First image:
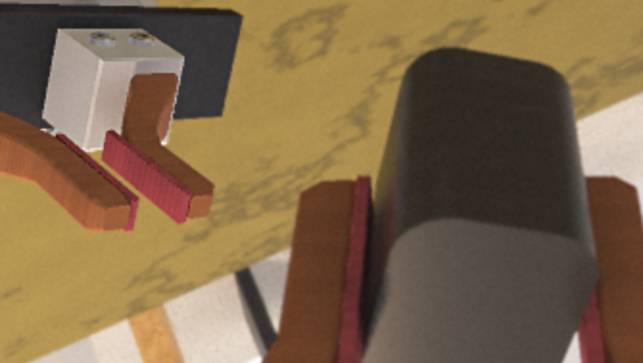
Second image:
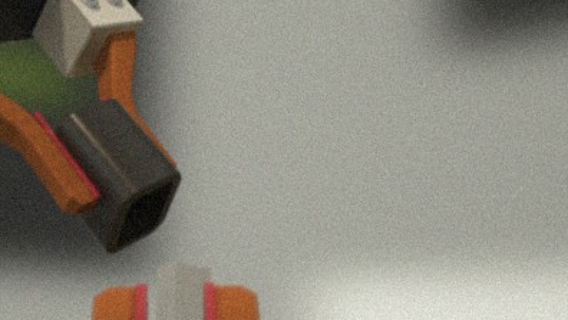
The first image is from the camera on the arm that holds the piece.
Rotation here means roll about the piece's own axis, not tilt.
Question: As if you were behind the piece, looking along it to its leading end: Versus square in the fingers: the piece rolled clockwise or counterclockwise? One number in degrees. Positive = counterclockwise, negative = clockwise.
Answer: -14

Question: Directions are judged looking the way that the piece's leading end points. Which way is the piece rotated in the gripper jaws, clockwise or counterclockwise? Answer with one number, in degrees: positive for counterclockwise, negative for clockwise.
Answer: -14

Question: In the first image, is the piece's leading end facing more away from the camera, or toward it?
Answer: Away
